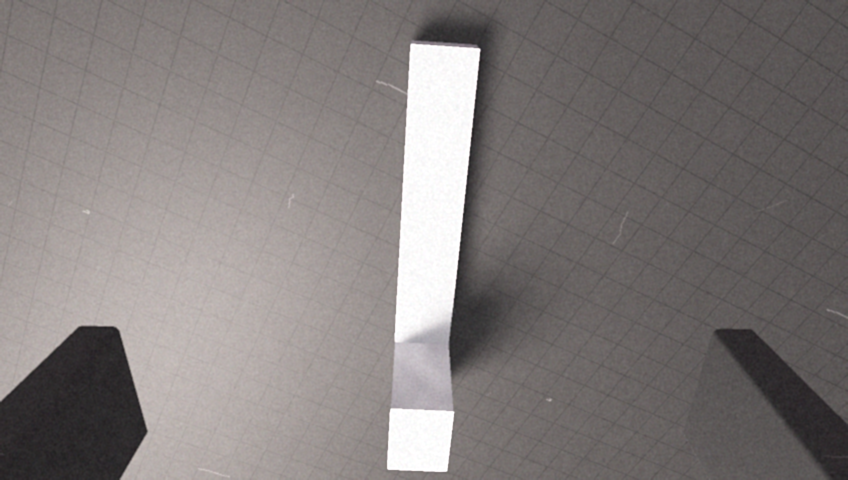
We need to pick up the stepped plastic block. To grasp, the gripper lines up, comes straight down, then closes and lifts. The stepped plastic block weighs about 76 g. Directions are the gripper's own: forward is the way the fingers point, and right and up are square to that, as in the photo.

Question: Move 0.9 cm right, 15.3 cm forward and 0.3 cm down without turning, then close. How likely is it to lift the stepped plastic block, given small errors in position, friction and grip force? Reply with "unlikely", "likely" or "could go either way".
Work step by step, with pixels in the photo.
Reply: Open fingertips: (333, 129) and (547, 131)
Their height above the table: 0.7 cm
Way in: clear.
The fingers overlap it by 0.4 cm from their tips.
Width at the pads: 2.5 cm
Once gripped, the pads press on it head-on.
Weight: about 76 g
Center of mass: (424, 314), 8.1 cm horizontally from the middle of where it's gripped
The pads can hold that.
Answer: likely
